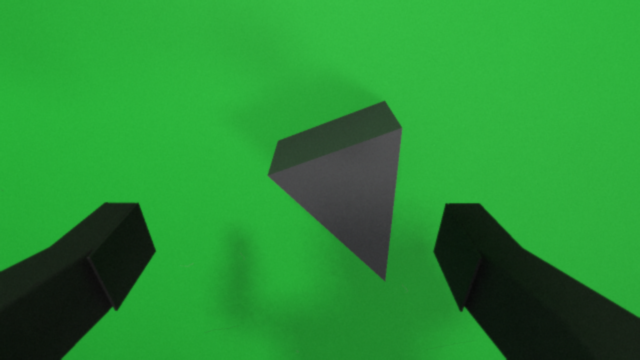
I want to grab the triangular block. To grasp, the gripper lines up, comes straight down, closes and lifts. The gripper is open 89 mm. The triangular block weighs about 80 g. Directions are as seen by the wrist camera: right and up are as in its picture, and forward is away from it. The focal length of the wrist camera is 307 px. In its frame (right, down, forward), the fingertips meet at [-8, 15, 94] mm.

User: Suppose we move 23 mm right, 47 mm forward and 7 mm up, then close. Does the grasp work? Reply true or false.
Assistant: true
